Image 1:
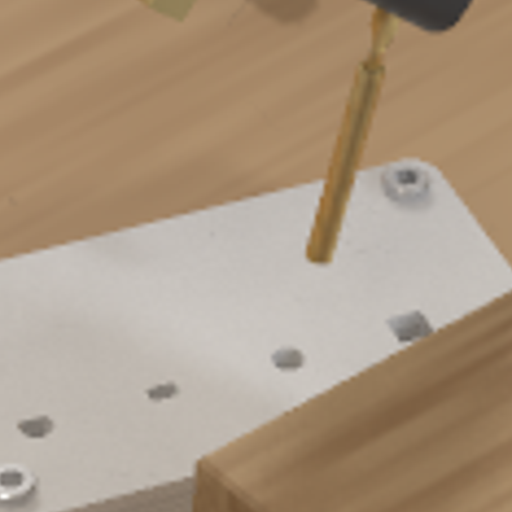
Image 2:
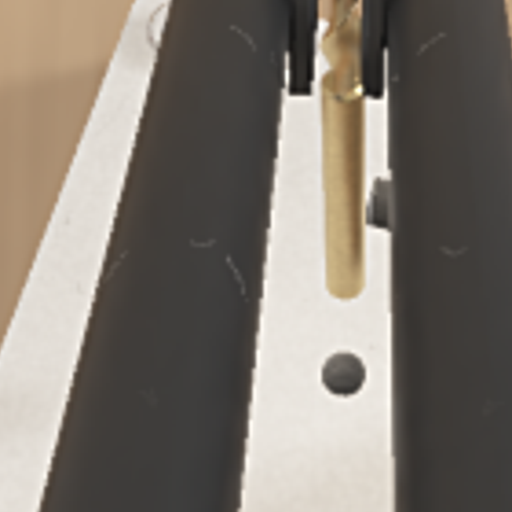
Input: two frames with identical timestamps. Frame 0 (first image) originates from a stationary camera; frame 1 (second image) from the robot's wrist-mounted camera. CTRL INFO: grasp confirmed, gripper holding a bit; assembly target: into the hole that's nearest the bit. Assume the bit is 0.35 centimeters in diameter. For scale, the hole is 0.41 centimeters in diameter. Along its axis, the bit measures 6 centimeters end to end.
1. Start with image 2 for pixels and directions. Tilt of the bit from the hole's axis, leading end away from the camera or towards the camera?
Towards
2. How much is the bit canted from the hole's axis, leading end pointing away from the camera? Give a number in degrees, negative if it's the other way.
-17
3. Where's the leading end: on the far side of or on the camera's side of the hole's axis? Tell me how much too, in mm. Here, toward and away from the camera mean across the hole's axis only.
Far side, 4.0 mm
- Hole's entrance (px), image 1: x=288, y=358
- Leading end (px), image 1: x=317, y=259
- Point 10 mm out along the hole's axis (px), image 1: x=291, y=295
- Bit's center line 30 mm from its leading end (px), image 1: x=379, y=41
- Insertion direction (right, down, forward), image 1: [-0.04, 0.80, 0.59]
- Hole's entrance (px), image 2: x=343, y=374
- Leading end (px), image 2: x=345, y=285
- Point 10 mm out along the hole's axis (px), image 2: x=344, y=343
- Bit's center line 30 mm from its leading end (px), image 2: x=342, y=53
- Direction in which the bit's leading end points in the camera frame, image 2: [-0.02, 0.71, 0.70]
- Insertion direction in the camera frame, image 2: [-0.04, 0.48, 0.88]
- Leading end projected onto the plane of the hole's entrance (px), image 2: x=344, y=330
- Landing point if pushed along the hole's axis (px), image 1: x=313, y=346
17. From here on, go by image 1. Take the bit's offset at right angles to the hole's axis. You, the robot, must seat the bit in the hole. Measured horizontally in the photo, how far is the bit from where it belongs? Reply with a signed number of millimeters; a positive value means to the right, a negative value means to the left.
+3.0 mm
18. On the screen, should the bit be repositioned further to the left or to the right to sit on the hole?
It should be repositioned further to the left.
